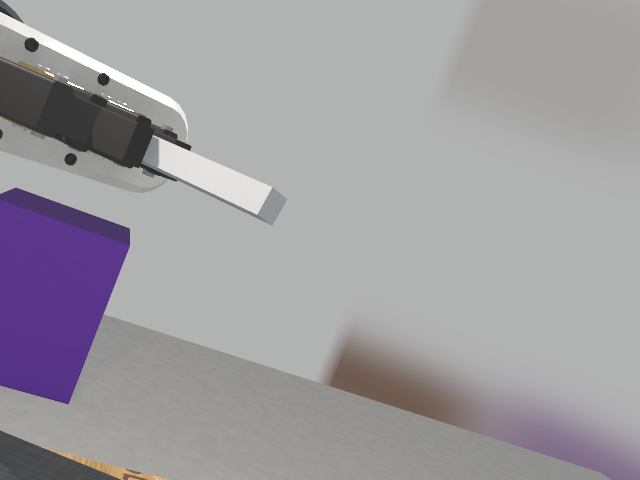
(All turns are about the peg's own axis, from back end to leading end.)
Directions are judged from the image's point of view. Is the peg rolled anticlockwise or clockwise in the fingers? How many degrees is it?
Clockwise, 10.0°
